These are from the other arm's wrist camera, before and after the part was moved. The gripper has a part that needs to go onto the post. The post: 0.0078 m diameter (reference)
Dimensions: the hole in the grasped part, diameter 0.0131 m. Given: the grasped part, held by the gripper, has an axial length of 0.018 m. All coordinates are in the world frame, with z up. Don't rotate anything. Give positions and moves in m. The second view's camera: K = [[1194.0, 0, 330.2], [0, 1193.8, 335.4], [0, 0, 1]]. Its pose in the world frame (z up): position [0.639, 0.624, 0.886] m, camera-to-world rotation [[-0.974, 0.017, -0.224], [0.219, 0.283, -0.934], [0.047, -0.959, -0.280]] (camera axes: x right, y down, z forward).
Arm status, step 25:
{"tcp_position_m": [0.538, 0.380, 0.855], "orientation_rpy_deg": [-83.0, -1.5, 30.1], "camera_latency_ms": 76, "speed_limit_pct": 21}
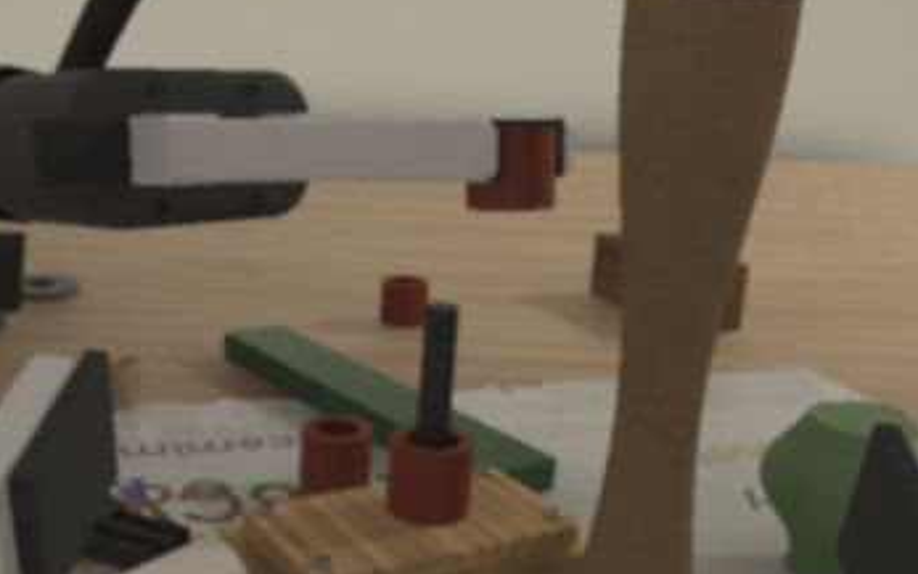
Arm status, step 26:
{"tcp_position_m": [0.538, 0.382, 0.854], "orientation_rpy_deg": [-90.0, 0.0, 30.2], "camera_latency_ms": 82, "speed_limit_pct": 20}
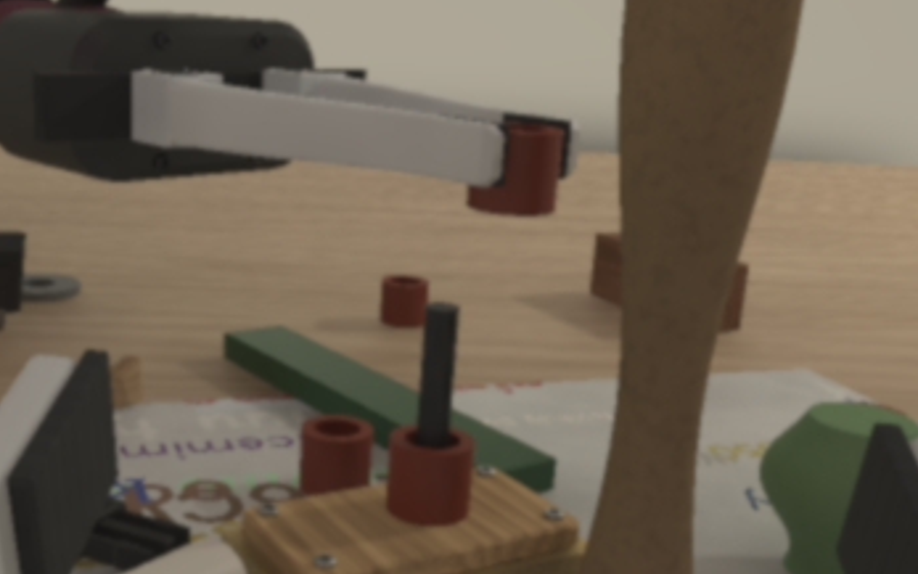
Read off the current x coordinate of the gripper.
0.538

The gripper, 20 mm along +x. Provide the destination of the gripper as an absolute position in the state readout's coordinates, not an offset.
[0.558, 0.382, 0.854]
